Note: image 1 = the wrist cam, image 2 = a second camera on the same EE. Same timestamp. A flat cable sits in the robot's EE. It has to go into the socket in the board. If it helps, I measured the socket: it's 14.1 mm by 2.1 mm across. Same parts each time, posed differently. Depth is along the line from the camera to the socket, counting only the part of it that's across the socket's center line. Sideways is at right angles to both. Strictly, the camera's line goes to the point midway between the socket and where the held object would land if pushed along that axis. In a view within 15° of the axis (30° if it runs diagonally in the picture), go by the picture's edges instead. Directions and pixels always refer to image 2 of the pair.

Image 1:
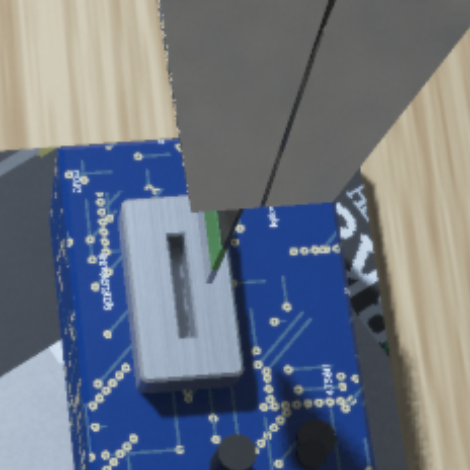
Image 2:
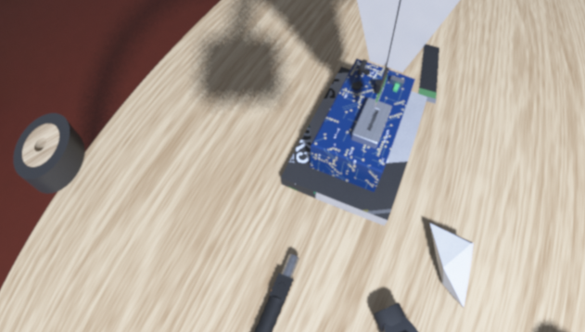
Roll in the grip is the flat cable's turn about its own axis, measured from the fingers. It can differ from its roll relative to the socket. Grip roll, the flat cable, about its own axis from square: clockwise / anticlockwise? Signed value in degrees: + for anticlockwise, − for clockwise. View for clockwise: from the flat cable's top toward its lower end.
0

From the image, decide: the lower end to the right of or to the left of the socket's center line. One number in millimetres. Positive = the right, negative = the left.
0.0

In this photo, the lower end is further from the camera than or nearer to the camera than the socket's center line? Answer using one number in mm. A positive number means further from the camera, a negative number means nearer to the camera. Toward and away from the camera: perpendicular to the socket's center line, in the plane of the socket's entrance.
0.0
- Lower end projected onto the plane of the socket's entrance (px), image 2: [372, 119]

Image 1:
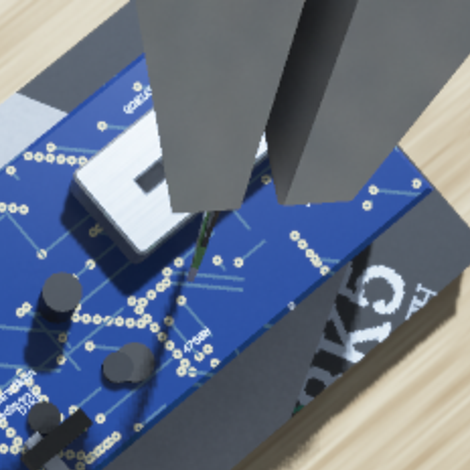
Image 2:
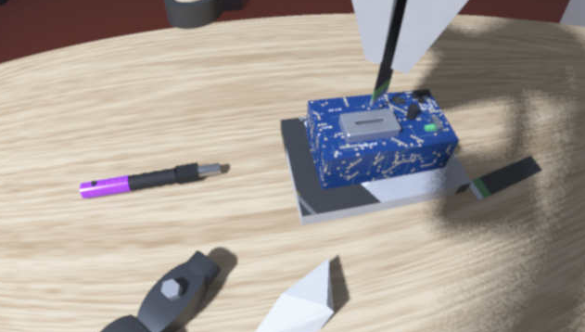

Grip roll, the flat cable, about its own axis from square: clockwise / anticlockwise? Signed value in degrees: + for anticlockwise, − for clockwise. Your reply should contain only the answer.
-20

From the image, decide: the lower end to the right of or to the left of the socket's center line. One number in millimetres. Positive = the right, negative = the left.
1.1

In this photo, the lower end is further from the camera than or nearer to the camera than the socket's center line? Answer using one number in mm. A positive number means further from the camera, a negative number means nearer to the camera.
11.3
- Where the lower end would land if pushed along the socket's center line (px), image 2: [377, 105]

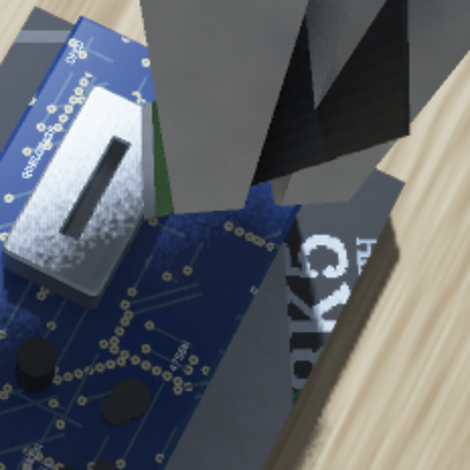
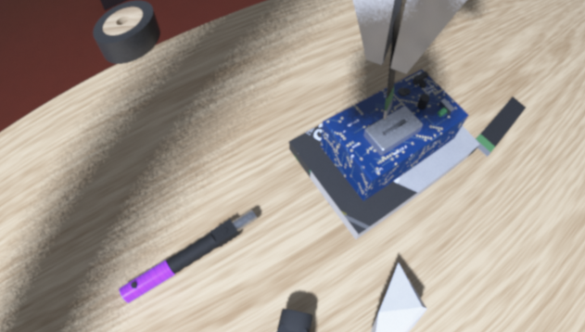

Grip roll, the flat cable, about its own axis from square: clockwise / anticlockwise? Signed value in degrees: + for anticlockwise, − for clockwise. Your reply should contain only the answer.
-2

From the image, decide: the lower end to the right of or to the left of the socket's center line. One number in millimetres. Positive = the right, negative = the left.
-5.1

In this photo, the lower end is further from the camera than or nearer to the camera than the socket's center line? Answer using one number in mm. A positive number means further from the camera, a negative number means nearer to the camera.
1.0
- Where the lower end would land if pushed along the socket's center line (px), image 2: [384, 121]

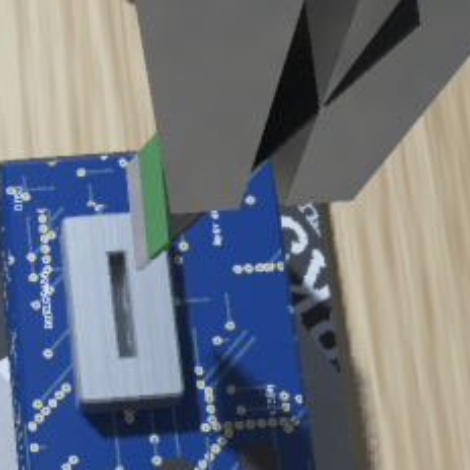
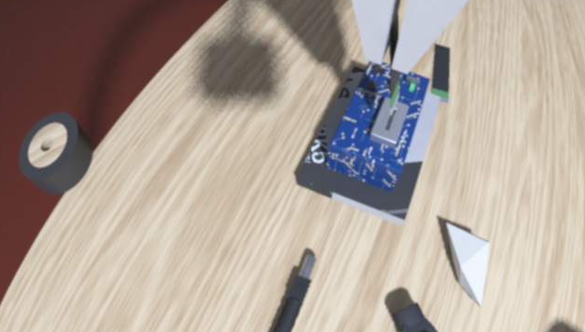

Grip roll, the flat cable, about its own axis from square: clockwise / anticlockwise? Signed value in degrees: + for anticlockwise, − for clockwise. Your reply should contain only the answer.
-1

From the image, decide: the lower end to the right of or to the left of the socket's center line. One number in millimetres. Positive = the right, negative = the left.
-0.3

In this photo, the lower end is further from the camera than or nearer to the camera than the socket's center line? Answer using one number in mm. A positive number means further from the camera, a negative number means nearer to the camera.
-4.7
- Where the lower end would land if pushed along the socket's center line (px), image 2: [387, 125]

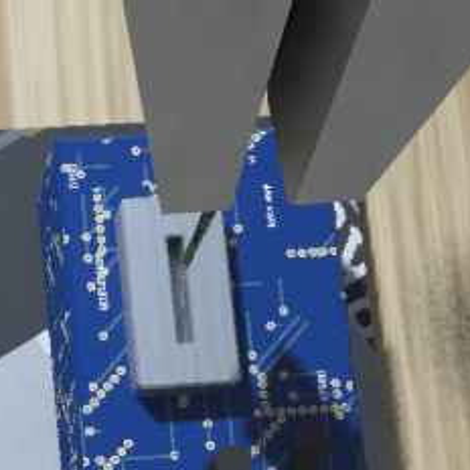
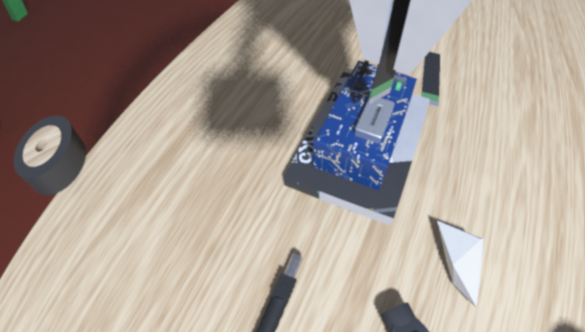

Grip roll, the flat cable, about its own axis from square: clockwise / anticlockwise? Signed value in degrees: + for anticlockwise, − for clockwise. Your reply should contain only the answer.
-32

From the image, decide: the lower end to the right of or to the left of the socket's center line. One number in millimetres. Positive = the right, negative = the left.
-0.3

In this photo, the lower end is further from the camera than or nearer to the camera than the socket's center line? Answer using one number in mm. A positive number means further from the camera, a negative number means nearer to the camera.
-2.4
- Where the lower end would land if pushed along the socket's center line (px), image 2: [374, 118]

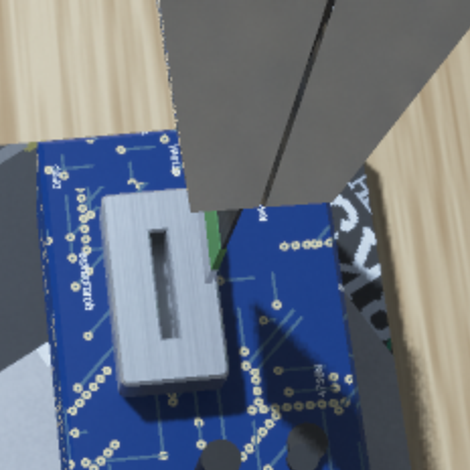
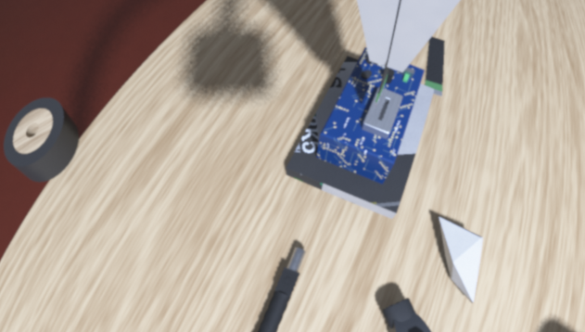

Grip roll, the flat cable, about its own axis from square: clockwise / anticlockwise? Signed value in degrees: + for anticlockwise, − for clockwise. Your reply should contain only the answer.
-1

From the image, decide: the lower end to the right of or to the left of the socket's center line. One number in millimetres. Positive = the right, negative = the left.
-4.0

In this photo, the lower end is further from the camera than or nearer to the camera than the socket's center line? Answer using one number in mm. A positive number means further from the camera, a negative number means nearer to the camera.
-2.4
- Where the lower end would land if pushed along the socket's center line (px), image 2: [374, 109]
